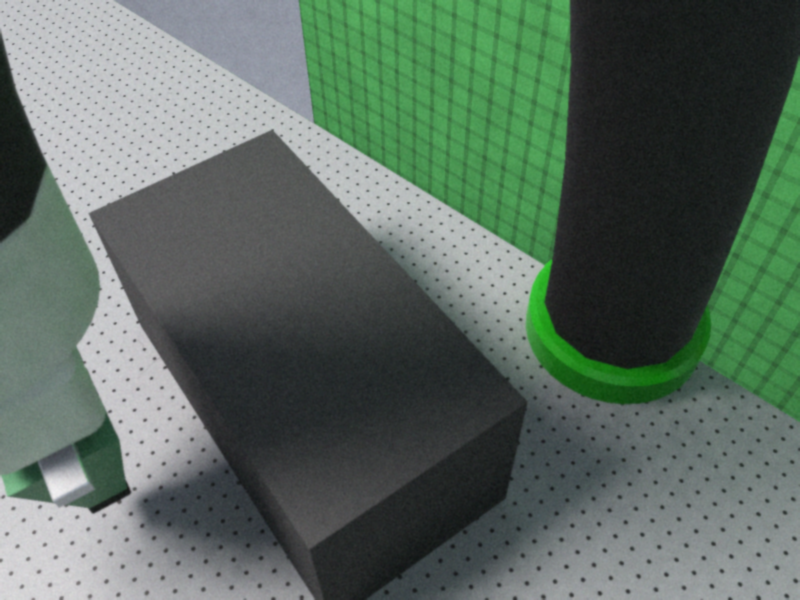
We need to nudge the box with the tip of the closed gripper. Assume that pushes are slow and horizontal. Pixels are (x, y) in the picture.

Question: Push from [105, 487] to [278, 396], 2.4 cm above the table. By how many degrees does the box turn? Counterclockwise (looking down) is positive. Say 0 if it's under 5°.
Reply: 0
